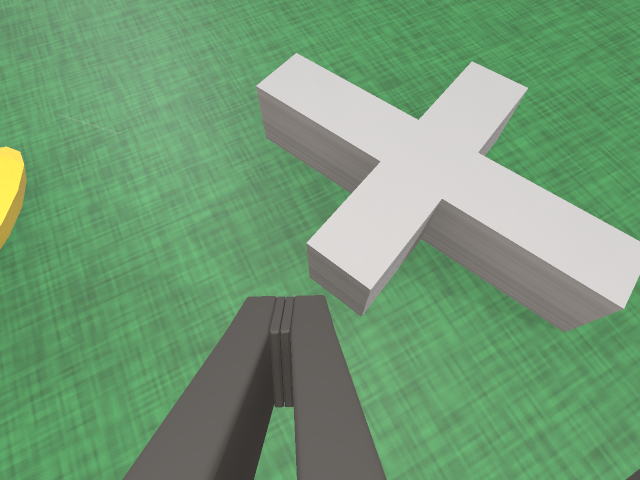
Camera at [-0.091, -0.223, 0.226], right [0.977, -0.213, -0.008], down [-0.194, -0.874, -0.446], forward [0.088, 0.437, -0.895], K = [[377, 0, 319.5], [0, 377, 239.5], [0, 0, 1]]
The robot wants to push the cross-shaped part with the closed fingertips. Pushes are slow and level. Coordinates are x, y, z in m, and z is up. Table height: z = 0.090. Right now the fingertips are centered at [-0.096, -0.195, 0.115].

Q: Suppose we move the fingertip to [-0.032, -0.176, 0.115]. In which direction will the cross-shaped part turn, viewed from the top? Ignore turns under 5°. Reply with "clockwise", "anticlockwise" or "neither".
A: anticlockwise
